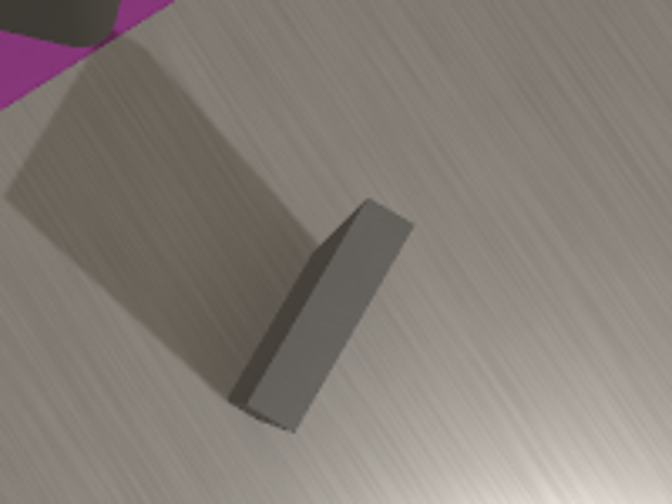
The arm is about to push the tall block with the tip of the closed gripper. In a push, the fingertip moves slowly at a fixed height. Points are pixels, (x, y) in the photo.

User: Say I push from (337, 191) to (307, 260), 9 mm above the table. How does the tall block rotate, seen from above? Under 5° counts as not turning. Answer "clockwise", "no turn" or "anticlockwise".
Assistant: no turn
